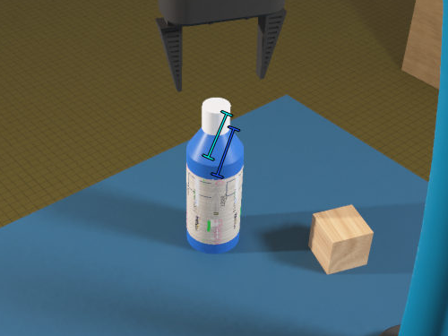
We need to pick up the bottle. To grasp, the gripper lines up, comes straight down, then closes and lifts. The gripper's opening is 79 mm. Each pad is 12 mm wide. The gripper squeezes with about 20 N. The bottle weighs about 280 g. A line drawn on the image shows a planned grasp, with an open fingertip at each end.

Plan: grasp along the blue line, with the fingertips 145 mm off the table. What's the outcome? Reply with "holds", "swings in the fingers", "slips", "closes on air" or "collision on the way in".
collision on the way in
